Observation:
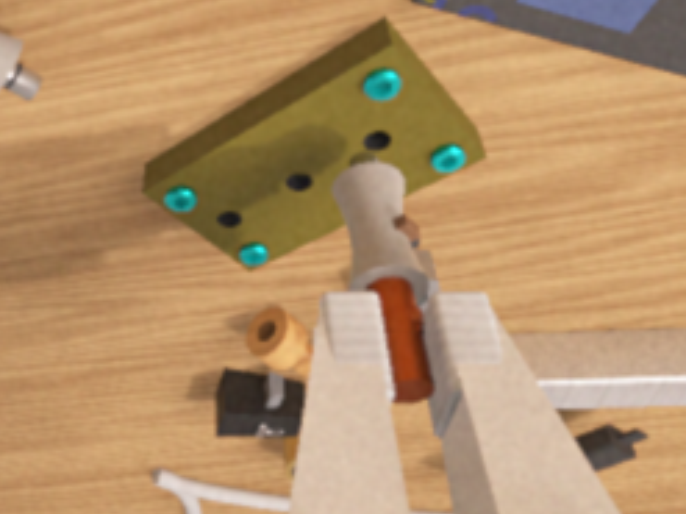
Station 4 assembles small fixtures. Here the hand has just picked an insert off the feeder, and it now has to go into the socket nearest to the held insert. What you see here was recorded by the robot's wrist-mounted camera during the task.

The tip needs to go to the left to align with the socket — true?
No

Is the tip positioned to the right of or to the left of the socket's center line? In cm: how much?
0.3 cm left

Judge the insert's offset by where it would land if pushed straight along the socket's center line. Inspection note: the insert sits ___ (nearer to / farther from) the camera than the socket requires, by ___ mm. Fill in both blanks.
Nearer to, 2 mm

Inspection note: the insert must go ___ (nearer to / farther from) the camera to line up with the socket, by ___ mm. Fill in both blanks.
Farther from, 2 mm

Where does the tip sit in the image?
[362, 161]

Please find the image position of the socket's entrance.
[377, 141]

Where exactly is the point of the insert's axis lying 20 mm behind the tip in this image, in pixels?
[381, 252]

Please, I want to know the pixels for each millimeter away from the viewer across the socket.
3.8

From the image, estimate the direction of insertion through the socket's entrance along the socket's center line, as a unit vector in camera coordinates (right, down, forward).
[0.00, -0.71, 0.71]

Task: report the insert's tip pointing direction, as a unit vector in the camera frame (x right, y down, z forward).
[-0.02, -0.71, 0.71]

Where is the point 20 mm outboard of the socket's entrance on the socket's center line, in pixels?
[394, 226]

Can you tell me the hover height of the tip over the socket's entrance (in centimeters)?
0.7

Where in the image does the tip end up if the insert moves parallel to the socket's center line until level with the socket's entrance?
[358, 135]

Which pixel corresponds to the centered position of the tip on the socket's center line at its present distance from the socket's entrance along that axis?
[382, 166]
